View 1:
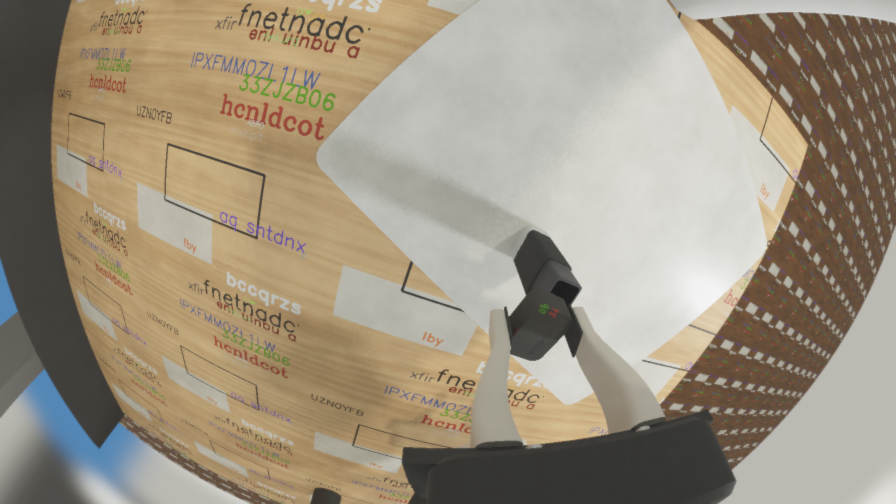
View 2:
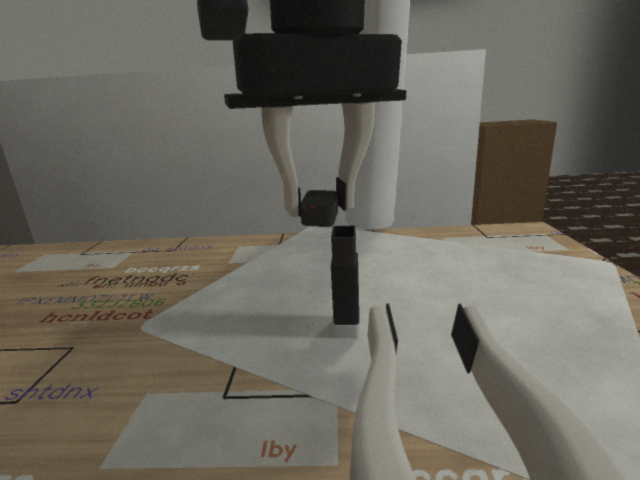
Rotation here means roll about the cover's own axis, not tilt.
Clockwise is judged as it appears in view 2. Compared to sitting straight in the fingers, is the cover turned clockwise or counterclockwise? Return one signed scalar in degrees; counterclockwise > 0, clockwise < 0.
-28
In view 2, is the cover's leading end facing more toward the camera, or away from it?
Away
